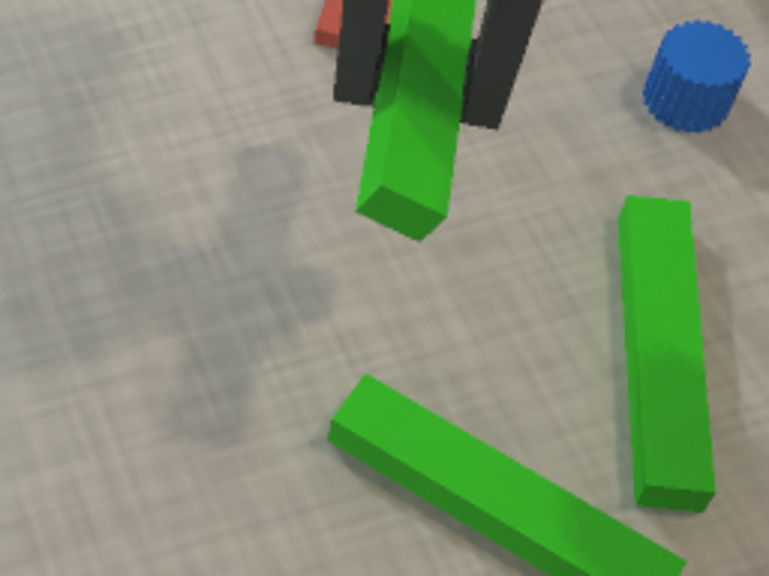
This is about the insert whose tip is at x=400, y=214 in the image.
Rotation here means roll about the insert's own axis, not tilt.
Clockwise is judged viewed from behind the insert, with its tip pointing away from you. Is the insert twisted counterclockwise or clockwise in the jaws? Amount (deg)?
Counterclockwise, 22.5 degrees

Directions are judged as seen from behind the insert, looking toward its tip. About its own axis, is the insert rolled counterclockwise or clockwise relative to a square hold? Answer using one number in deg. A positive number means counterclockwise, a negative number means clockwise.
22.5

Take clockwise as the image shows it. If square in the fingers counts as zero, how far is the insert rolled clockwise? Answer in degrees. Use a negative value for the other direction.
22.5

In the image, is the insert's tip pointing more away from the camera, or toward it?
Toward

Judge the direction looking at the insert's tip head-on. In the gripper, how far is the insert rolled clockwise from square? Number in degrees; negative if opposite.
22.5
